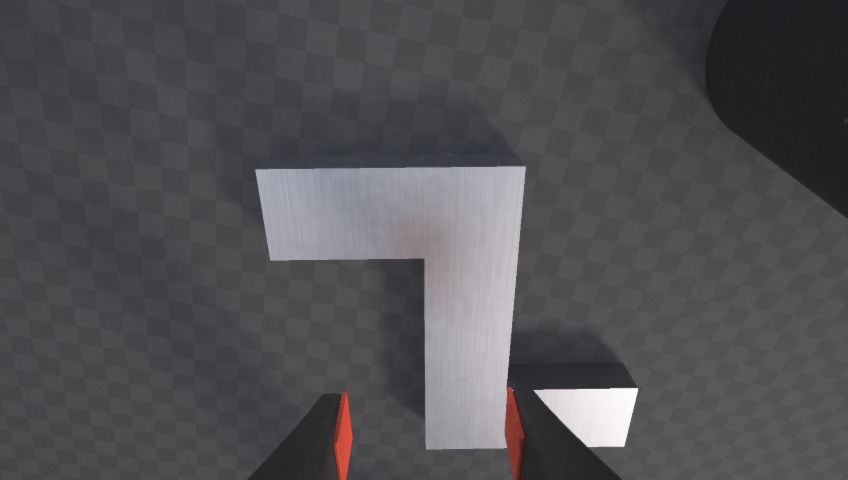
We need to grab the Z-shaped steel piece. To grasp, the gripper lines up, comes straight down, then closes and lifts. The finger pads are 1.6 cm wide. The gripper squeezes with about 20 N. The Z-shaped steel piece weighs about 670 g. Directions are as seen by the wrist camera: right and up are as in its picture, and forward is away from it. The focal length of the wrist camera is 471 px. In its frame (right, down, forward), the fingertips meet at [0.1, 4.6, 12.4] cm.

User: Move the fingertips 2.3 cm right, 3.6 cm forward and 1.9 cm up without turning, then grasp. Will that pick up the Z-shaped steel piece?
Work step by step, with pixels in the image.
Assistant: Open fingertips: [433, 320] and [554, 316]
Their height above the table: 1.1 cm
Way in: a finger hits the Z-shaped steel piece at [432, 345].
Answer: No

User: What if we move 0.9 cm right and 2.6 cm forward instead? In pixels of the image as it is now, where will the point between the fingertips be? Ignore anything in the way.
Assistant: [456, 382]

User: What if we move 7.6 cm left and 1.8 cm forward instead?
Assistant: [176, 390]
